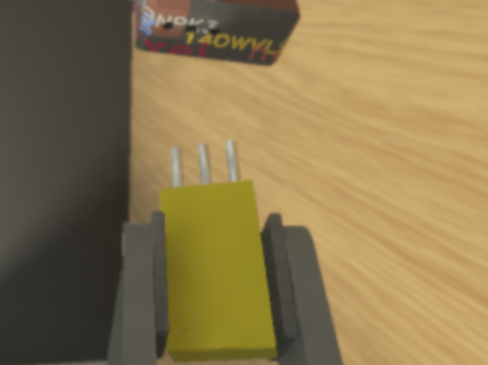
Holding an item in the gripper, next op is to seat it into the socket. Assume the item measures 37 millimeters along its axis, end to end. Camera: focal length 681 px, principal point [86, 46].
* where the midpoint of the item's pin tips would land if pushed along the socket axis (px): [192, 30]
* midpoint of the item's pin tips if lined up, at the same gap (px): [202, 145]
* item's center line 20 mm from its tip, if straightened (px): [212, 246]
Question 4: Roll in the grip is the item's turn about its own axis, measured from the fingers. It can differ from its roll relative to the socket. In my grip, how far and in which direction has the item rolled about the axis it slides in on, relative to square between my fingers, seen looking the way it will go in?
13° counterclockwise
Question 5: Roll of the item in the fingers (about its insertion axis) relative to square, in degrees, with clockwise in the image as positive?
-13°
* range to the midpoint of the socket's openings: 14.9 cm
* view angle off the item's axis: 59°
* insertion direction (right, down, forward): [0.04, -0.75, 0.66]
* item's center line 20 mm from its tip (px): [212, 248]
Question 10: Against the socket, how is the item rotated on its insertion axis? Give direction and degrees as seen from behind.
Anticlockwise 23°
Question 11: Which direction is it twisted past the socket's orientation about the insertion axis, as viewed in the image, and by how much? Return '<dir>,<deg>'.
counterclockwise,23
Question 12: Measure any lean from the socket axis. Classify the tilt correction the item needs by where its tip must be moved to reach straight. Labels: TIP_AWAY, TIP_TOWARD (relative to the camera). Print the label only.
TIP_AWAY
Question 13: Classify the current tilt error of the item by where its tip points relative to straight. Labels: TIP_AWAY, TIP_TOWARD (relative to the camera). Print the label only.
TIP_TOWARD
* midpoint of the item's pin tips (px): [203, 146]
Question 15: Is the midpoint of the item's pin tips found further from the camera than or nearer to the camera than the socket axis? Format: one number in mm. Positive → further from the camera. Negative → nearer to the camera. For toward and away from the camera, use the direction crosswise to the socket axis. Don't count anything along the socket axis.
0.2
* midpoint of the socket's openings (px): [192, 29]
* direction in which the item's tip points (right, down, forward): [0.03, -0.77, 0.63]
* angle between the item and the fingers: 2°
